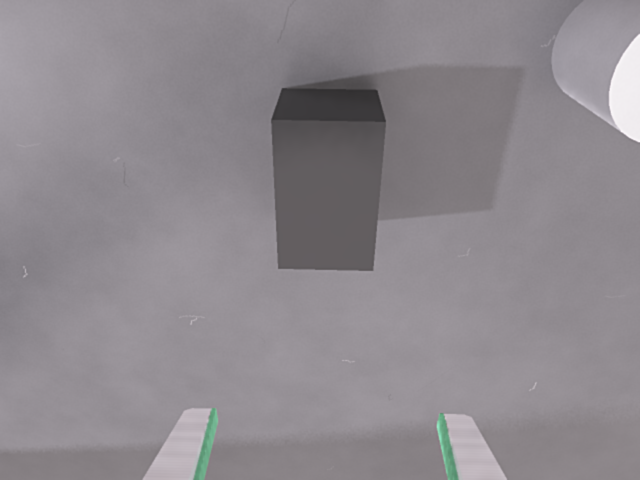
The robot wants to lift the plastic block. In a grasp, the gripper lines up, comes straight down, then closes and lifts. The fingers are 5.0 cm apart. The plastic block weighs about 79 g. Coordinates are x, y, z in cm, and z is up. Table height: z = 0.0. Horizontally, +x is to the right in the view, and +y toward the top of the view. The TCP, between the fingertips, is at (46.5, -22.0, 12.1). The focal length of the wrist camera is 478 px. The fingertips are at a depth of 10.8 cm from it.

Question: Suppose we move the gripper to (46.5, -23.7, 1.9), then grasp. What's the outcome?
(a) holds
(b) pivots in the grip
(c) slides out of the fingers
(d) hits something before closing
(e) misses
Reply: a

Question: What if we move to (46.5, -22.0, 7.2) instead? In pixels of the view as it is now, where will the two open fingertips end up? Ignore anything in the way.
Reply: (249, 280) and (408, 283)

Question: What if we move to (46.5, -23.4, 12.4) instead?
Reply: (222, 458) and (431, 463)

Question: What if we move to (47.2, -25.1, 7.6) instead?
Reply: (275, 359) and (422, 362)

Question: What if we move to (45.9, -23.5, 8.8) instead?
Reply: (224, 352) and (389, 356)

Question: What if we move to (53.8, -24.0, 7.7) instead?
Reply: (475, 341) and (631, 344)

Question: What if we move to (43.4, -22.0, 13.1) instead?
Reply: (61, 448) and (296, 453)
